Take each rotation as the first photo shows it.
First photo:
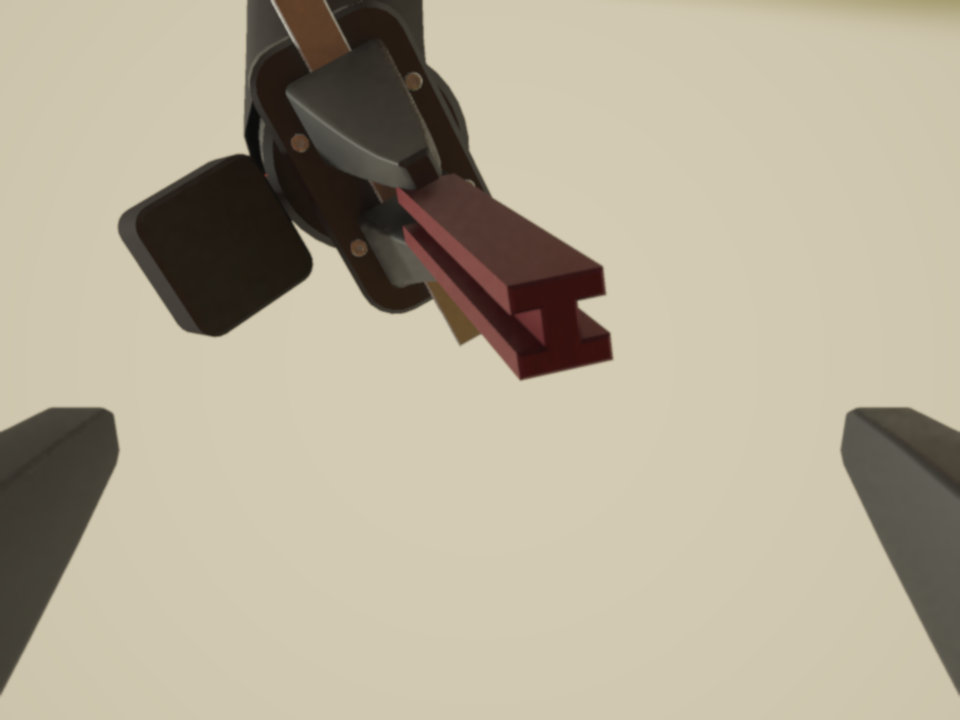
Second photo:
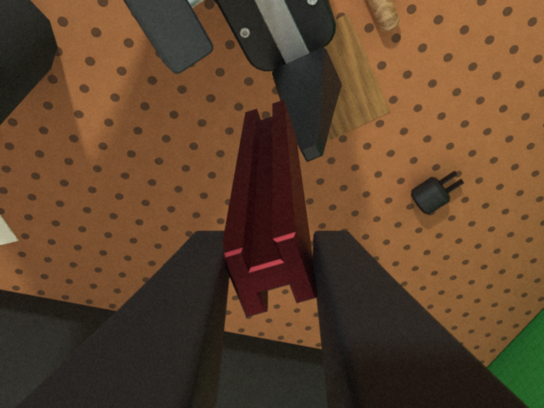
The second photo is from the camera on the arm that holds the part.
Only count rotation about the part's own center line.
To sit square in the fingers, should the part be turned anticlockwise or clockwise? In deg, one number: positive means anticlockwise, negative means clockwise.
18
